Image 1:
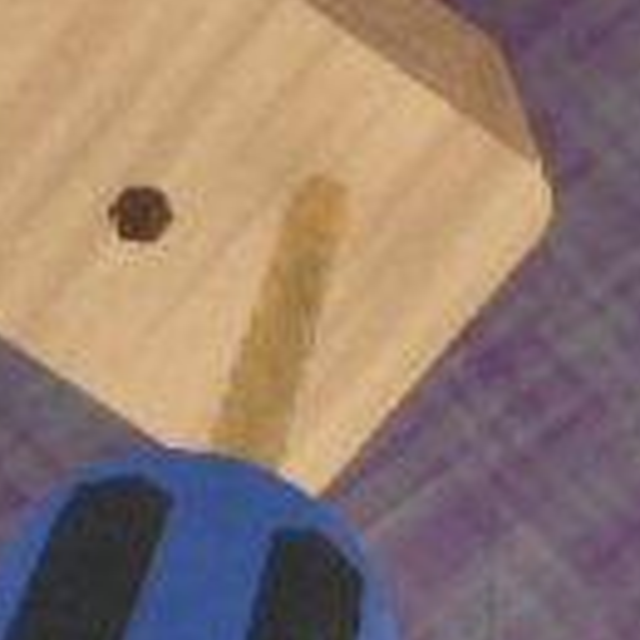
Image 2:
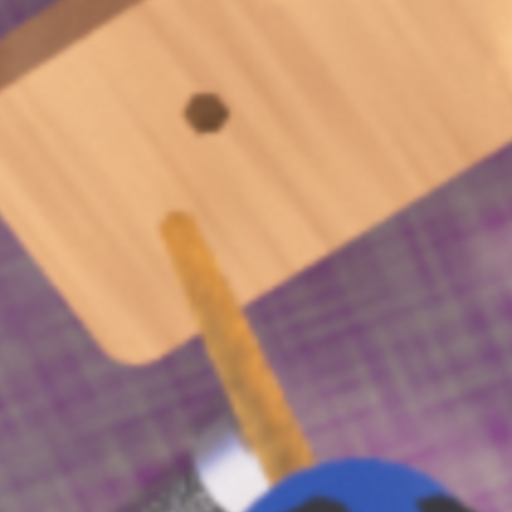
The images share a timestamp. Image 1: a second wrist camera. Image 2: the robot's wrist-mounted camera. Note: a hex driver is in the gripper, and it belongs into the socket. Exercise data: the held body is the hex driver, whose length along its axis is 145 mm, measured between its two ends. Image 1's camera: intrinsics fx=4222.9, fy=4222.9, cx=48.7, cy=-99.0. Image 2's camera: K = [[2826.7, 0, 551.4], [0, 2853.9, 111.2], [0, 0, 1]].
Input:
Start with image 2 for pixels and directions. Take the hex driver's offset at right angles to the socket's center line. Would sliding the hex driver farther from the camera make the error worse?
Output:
Yes

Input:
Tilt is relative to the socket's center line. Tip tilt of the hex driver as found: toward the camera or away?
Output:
As found, the tip is tilted 9° away from the camera.

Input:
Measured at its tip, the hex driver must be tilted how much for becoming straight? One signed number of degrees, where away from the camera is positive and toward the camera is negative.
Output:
-9°

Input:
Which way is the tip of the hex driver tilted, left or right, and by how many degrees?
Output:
Left, 11 degrees

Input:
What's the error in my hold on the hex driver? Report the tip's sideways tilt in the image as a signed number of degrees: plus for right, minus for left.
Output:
-11°

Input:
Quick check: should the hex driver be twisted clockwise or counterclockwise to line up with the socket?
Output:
counterclockwise

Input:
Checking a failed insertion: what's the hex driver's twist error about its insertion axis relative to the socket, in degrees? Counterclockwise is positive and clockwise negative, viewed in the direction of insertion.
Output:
-16°
